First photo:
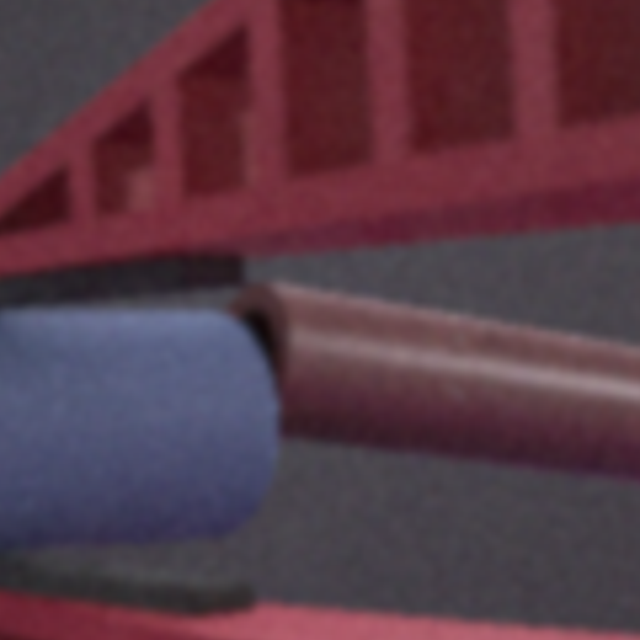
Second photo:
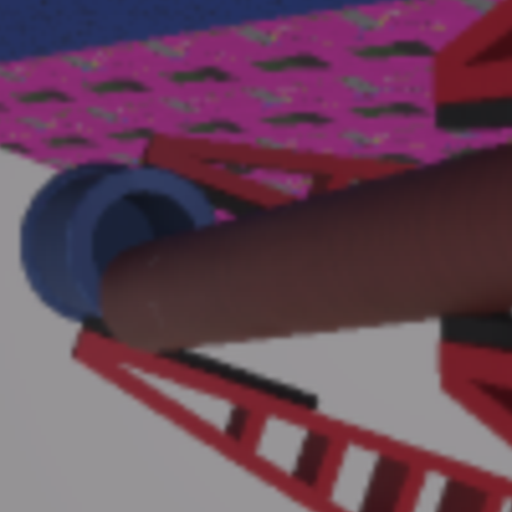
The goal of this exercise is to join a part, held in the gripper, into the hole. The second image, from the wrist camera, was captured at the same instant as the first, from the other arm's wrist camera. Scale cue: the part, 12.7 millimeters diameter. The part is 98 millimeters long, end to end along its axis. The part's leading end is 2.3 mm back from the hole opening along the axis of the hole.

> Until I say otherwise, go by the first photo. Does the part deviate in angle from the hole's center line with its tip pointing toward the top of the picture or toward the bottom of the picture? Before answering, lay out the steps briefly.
Tip at (249, 357)
30 mm back along its center line: (529, 399)
If it were straight, that would be at (511, 354)
The difference has a component of 46.0 px toward the bottom of the picture
At about 10.94 px/mm, that's 46.0 / 10.94 = 4.2 mm
Its rear end leans asin(4.2 / 30) = 8° that way, so its tip points toward the top of the picture
So: up

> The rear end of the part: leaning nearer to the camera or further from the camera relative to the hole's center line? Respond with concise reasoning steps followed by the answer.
Tip at (249, 357)
30 mm back along its center line: (529, 399)
If it were straight, that would be at (511, 354)
The difference has a component of 20.5 px nearer to the camera
At about 7.46 px/mm, that's 20.5 / 7.46 = 2.7 mm
Its rear end leans asin(2.7 / 30) = 5° that way, so its tip points further from the camera
So: nearer

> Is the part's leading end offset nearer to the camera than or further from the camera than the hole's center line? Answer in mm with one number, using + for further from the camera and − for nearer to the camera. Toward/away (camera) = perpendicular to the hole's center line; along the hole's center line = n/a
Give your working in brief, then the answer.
Tip at (249, 357), hole at (213, 424)
Gap along the axis ≈ 2.3 mm
Pushed straight in, it lands at (227, 357)
Its miss has a component of 15.0 px nearer to the camera
Scale that way ≈ 6.87 px/mm
Offset = 15.0 / 6.87 = 2.2 mm
So: -2.2
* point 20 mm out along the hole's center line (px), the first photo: (396, 418)
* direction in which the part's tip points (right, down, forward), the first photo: [-0.92, -0.12, -0.36]
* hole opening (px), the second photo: (145, 245)
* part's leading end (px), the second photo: (150, 297)
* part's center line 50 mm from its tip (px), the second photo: (333, 261)
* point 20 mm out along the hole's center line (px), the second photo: (183, 247)
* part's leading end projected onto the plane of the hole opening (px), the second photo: (146, 296)
